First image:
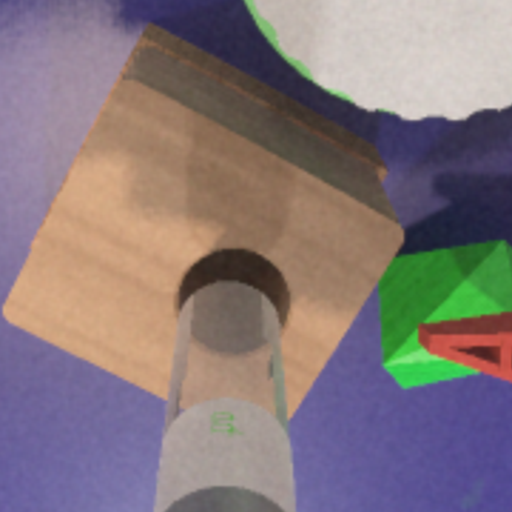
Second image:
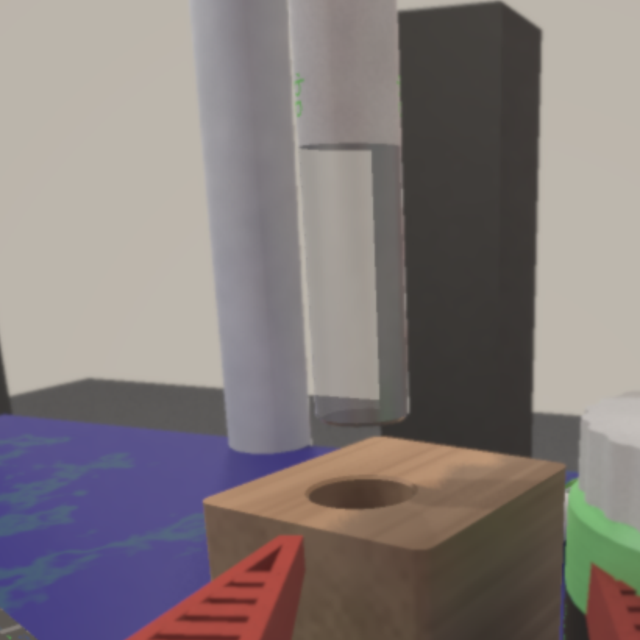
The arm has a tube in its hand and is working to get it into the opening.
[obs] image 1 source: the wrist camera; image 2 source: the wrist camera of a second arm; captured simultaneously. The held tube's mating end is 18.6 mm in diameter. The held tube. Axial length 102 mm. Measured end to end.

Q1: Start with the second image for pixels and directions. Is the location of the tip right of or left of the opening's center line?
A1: Right
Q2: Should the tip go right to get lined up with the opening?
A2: No
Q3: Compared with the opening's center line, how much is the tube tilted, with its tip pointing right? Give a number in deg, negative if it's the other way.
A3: 0
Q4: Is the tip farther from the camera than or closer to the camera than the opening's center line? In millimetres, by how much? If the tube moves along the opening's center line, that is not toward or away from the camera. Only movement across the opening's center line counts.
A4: Farther, 0.8 mm
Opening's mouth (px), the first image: (233, 303)
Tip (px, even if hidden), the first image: (228, 328)
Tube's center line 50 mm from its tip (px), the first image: (226, 456)
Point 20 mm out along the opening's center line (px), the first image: (233, 341)
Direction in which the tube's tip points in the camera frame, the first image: [0.00, -0.51, 0.86]
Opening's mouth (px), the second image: (361, 491)
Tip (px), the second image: (362, 417)
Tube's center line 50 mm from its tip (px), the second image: (350, 149)
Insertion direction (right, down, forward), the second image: [0.01, 0.95, 0.32]
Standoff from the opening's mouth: 15.2 mm
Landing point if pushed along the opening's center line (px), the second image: (365, 489)
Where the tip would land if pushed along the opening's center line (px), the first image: (229, 299)
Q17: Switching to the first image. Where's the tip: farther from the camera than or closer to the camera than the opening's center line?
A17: Closer
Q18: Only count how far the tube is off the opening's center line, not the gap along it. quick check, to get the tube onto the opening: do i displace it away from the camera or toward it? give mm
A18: away from the camera, 0.7 mm
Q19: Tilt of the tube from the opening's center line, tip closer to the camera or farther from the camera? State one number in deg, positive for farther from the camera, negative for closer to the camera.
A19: 0
